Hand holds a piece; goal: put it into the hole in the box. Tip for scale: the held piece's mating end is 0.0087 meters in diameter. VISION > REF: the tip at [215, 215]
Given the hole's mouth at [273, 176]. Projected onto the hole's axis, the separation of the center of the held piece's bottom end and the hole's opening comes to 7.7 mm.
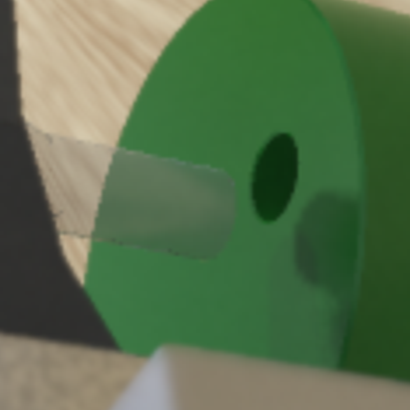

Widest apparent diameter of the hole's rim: 90 px
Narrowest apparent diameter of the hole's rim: 44 px
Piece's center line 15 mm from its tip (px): [66, 186]
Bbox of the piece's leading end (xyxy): [195, 172, 236, 259]
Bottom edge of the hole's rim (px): [264, 221]
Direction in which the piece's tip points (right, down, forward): [0.94, 0.20, 0.28]
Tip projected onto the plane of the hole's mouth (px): [287, 230]
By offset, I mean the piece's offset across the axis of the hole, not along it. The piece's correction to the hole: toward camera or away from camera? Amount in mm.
Away from camera, 4.8 mm.
